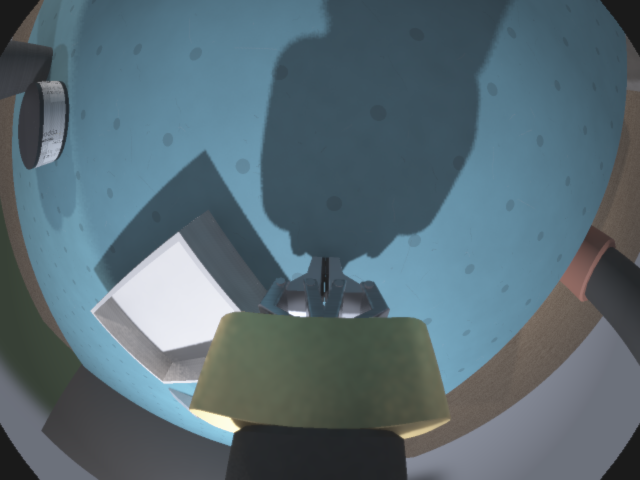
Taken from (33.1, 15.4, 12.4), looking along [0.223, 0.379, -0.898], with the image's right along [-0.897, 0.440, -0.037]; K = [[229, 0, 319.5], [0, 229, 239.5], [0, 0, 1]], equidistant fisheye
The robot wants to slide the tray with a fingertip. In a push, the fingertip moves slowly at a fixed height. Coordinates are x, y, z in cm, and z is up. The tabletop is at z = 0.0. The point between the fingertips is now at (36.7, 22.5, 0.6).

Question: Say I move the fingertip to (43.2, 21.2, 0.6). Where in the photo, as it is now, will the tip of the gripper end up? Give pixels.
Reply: (233, 288)

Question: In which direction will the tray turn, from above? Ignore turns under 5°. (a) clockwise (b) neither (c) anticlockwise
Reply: b

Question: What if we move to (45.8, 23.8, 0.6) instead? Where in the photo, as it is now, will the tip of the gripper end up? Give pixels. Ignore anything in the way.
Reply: (229, 320)

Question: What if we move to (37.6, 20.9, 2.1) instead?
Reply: (296, 271)

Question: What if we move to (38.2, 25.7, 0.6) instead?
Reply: (325, 313)

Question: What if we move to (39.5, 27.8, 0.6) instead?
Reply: (320, 335)

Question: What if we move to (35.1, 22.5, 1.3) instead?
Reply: (349, 269)
